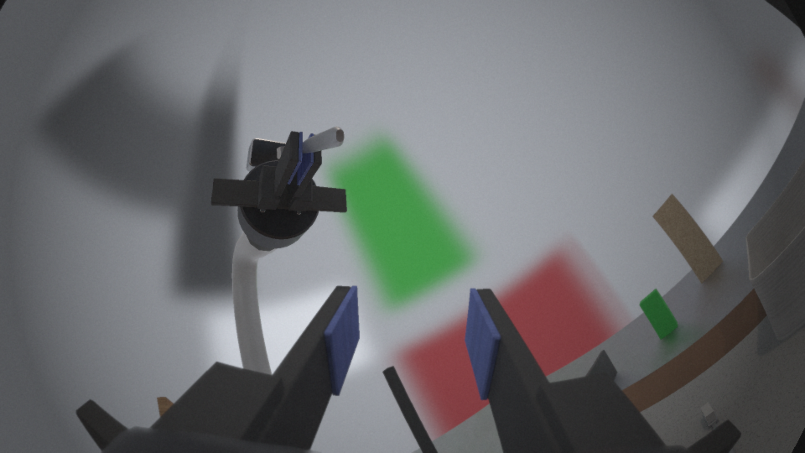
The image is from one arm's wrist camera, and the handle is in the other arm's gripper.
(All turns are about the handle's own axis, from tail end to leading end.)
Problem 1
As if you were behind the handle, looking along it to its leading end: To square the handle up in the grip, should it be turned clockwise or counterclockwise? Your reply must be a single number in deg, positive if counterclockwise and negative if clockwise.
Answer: 12

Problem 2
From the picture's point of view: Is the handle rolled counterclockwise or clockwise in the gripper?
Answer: Counterclockwise

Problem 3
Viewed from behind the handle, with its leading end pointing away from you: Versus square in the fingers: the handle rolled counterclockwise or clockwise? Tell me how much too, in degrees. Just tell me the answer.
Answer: 12° clockwise
